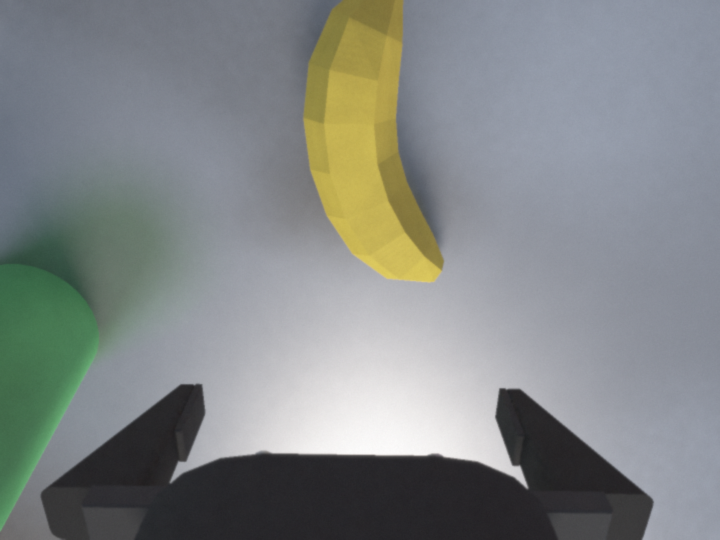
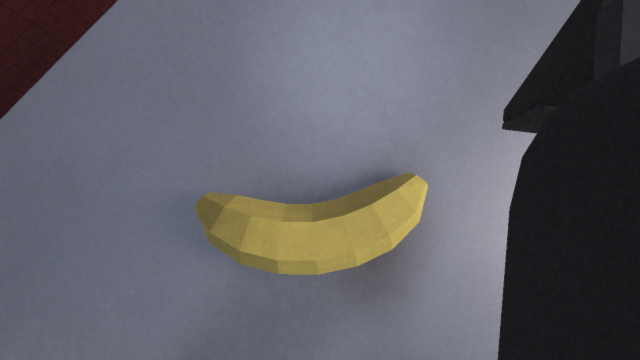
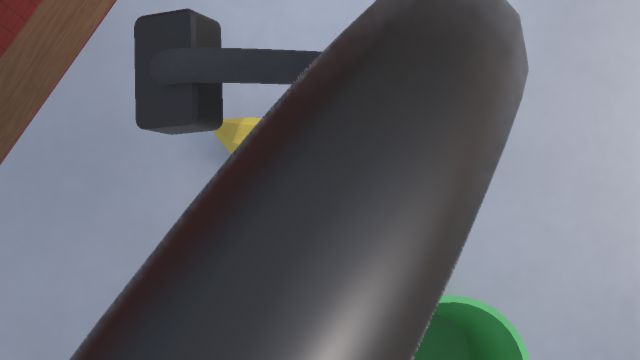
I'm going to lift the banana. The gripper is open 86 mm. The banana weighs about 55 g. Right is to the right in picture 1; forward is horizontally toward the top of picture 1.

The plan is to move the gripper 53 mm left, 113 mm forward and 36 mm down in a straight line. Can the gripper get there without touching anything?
Yes.
